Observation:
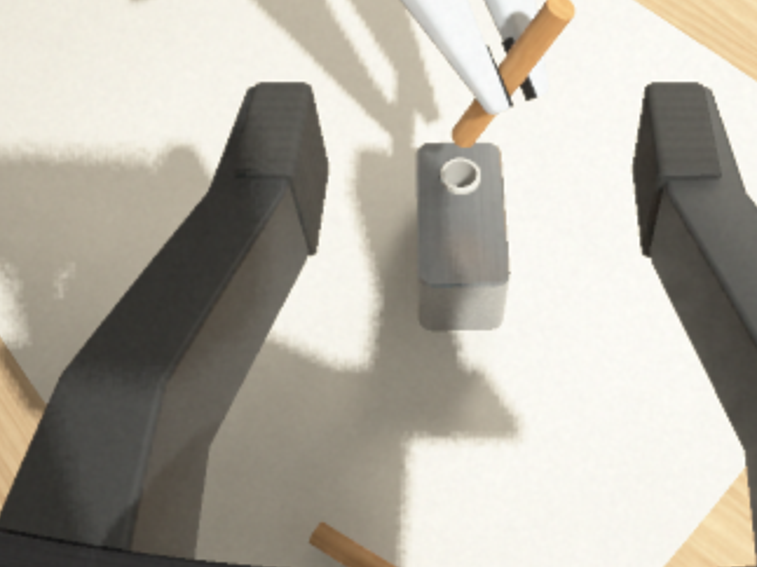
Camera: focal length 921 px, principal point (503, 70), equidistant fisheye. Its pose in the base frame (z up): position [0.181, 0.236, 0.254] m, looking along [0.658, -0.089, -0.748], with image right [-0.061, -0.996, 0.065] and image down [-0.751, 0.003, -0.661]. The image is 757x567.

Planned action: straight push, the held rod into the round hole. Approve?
No. Swing the held rod's tail end 20 deg left and 5 deg away from the camera, pivoting on its tip. Shift the held rod 3.7 mm away from the camera. Then guide it straight in.
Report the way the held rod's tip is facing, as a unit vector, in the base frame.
[0.10, 0.34, -0.94]
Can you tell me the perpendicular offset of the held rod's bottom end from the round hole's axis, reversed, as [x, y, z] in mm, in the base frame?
[3.7, -0.1, 0.0]
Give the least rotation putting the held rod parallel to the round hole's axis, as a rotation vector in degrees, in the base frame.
[-20, 6, 0]
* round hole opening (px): (460, 173)
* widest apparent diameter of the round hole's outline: 32 px
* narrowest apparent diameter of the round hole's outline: 26 px
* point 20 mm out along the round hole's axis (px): (462, 132)
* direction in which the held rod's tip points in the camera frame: [-0.40, 0.54, 0.74]
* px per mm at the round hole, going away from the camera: 2.8
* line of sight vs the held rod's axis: 38 deg
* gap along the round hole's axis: 23.1 mm
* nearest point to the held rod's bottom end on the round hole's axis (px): (462, 125)
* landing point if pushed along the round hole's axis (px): (460, 184)
